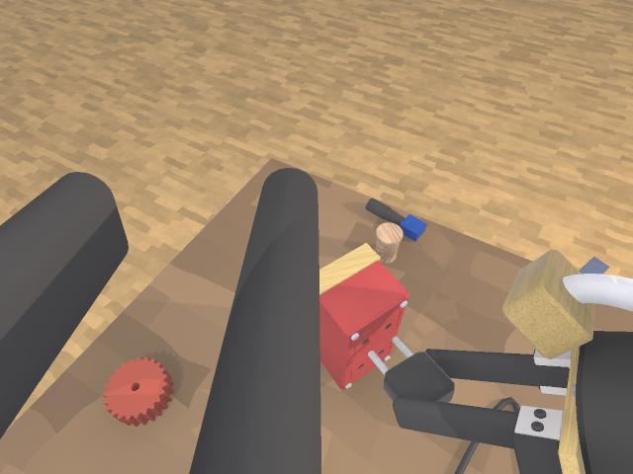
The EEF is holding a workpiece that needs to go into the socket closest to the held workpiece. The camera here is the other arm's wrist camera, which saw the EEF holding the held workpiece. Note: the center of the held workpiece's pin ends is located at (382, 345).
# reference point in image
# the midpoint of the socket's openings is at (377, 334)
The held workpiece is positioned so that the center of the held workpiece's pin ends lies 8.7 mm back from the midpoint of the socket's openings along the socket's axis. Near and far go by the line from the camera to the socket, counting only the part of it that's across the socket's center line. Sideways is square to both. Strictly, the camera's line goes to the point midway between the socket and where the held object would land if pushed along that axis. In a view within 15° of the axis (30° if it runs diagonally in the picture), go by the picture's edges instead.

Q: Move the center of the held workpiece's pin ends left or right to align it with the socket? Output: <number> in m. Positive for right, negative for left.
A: 0.0020
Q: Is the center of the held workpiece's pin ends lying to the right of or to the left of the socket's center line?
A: Left
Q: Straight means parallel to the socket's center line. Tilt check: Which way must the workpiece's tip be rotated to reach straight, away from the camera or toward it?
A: The tip must be rotated 10° toward the camera.
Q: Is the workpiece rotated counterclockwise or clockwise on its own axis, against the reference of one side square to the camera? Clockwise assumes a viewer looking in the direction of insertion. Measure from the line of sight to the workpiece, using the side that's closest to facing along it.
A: Clockwise
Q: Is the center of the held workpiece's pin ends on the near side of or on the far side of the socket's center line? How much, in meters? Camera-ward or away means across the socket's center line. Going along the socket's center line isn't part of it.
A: Unclear from this view: somewhere between 0.0090 m to the near side and 0.0010 m to the far side. I'd look again from closer, or from another side.
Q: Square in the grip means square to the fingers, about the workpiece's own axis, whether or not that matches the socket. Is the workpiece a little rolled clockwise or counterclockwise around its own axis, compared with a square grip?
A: Counterclockwise
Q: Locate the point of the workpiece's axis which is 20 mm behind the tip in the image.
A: (402, 369)
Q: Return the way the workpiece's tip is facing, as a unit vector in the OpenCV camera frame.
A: [-0.52, -0.55, 0.66]
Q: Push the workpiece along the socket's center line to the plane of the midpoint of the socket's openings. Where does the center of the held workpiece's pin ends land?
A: (373, 334)
